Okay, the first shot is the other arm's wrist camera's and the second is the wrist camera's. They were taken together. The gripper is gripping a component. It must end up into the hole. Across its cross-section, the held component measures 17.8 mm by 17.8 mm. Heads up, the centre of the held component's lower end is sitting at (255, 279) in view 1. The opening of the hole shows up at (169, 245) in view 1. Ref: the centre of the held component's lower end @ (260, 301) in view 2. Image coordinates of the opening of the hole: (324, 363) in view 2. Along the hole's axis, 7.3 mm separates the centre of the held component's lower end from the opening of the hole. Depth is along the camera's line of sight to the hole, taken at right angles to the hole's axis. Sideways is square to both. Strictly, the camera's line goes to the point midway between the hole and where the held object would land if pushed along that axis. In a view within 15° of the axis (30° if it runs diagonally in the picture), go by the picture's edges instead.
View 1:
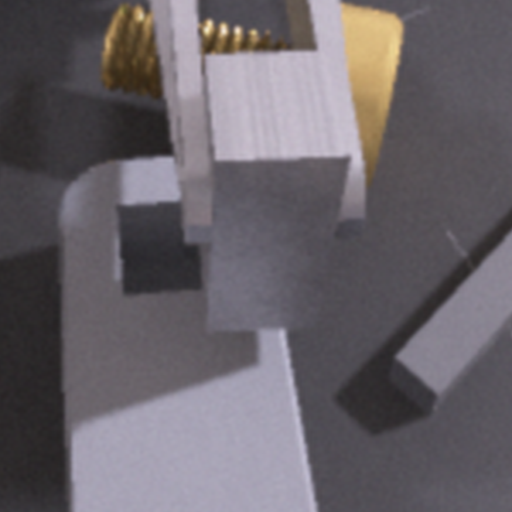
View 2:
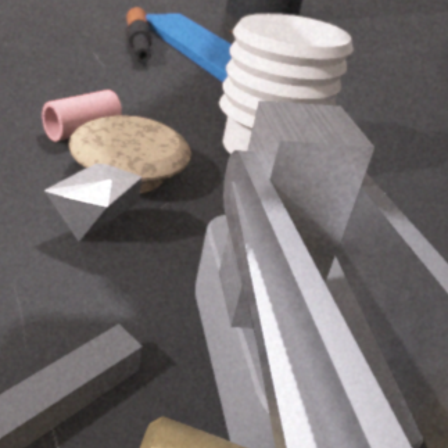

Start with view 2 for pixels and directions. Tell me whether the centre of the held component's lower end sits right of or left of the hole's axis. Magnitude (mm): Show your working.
Tip at (260, 301), hole at (324, 363)
Gap along the axis ≈ 7.3 mm
Pushed straight in, it lands at (254, 322)
Its miss has a component of 79.5 px left
Scale that way ≈ 4.52 px/mm
Offset = 79.5 / 4.52 = 17.6 mm
Answer: left, 17.6 mm
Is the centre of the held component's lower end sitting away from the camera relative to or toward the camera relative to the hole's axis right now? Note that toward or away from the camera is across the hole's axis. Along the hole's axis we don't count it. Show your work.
View 2: tip at (260, 301), hole at (324, 363)
View 1: tip at (255, 279), hole at (169, 245)
Let g be the gap along the axis, d the offset away from view 2's camera, and s the offset to the right in view 2
s ≈ -17.6 mm
In view 2 it looks 6.5 mm out along the axis: 0.72 g + 0.69 d + 0.06 s = 6.5
In view 1 it looks -5.7 mm out along the axis: 0.48 g - 0.79 d + 0.38 s = -5.7
Solving: g = 7.4 mm, d = 3.2 mm
Answer: away
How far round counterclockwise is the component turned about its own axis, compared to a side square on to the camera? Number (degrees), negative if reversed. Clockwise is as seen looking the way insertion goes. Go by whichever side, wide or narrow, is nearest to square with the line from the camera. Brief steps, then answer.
Across its tip, its midline runs from (224, 298) to (296, 303)
Square to the camera, that would run from (224, 288) to (297, 314)
So it's rolled about 24° counterclockwise
Answer: +24
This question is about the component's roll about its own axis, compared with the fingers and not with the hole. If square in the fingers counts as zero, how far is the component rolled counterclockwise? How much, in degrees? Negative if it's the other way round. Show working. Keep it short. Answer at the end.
Across its tip, its midline runs from (224, 298) to (296, 303)
Square in the fingers, that would run from (224, 298) to (296, 303)
So it's rolled about 0°
Answer: 0
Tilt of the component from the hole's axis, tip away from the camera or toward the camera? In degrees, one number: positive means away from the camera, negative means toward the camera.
+1
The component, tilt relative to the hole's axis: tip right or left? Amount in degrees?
0 degrees
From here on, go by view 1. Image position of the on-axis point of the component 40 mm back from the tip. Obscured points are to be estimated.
(270, 144)
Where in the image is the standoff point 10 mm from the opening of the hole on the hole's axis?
(168, 216)
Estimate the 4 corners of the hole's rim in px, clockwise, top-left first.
(116, 205), (212, 197), (224, 287), (122, 295)
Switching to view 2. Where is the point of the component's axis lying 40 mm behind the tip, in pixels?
(300, 163)
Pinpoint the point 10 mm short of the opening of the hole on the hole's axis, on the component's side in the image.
(336, 333)
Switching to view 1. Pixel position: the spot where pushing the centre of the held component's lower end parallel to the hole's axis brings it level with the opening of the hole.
(252, 299)
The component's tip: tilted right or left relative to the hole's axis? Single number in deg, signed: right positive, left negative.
0
